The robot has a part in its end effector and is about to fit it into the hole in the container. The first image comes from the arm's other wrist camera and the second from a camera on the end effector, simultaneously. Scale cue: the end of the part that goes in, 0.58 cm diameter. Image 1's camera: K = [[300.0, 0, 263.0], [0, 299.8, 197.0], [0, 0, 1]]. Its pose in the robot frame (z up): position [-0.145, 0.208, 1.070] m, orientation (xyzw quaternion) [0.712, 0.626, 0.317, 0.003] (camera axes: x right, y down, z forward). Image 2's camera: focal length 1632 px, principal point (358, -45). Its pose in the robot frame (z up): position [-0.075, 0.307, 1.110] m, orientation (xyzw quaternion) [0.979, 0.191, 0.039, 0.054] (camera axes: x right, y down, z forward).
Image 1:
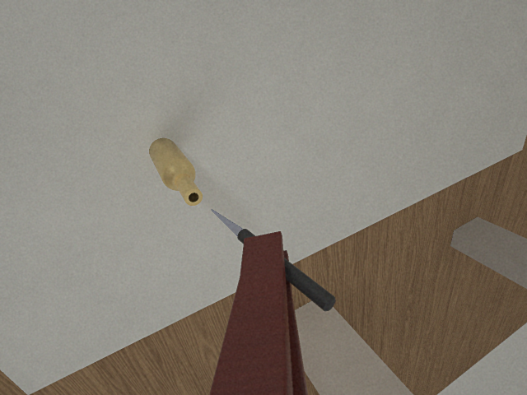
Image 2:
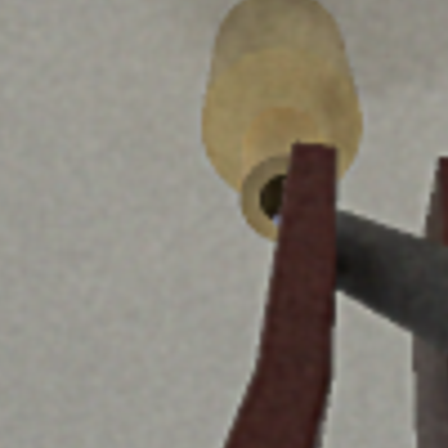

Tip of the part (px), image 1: (211, 209)
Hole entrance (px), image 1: (193, 197)
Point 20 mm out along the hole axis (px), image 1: (201, 209)
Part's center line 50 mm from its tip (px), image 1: (262, 250)
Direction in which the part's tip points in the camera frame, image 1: [-0.65, -0.41, 0.64]
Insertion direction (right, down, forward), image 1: [-0.45, -0.40, 0.80]
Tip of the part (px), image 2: (277, 219)
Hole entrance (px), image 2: (284, 198)
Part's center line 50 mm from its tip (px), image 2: (364, 259)
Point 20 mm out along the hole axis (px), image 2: (286, 238)
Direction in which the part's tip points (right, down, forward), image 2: [-0.22, 0.08, 0.97]
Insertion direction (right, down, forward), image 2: [-0.06, -0.12, 0.99]
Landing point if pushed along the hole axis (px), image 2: (276, 163)
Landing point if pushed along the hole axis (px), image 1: (199, 192)
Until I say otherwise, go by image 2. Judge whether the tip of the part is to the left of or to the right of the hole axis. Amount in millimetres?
Left, 1 mm
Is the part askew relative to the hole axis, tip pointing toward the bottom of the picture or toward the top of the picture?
Down
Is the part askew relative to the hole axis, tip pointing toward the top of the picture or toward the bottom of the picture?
Down
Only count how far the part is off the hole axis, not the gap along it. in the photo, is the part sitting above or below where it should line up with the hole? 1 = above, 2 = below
1
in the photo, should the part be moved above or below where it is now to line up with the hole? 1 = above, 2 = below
2
